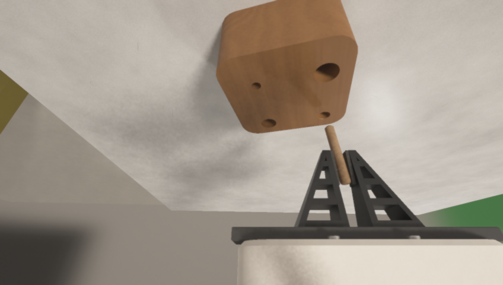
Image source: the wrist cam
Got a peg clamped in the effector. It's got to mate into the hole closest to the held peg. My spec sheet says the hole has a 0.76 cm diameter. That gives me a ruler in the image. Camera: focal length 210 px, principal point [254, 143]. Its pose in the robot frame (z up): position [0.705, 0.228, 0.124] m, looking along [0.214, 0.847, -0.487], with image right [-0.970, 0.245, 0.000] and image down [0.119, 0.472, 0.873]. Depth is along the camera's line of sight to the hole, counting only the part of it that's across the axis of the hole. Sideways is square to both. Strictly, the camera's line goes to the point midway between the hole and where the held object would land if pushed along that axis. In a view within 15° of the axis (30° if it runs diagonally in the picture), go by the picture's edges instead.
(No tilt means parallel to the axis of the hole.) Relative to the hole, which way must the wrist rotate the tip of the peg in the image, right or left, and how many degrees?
Right, 4.3 degrees
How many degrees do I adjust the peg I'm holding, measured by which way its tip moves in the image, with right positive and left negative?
4.3°
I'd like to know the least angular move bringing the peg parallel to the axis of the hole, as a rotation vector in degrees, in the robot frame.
[4, 5, 0]
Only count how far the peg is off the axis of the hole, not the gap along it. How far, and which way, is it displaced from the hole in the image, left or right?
1 mm right
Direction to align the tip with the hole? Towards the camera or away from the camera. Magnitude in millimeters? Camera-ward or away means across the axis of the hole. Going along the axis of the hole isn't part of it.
towards, 1 mm
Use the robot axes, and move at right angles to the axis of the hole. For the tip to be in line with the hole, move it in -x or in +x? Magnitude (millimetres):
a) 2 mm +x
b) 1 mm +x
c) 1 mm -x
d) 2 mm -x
a
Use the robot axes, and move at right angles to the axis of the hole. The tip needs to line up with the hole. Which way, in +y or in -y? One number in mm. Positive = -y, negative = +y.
1
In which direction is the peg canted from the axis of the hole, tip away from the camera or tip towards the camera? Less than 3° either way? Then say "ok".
towards
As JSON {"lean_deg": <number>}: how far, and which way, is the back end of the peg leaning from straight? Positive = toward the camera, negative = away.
{"lean_deg": -4.4}
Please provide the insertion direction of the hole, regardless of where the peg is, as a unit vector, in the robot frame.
[0.00, 0.00, -1.00]
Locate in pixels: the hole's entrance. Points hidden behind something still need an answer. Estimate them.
[324, 115]
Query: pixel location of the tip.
[328, 126]
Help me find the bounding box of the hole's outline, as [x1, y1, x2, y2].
[318, 112, 329, 118]
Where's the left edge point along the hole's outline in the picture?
[318, 116]
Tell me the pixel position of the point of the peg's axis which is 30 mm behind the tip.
[341, 170]
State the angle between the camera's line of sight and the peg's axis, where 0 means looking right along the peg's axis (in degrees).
62.8°
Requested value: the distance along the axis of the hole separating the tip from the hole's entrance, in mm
9 mm
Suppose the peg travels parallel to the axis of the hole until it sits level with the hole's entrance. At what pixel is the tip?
[326, 116]
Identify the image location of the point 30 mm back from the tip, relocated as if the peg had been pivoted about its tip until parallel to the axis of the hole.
[337, 170]
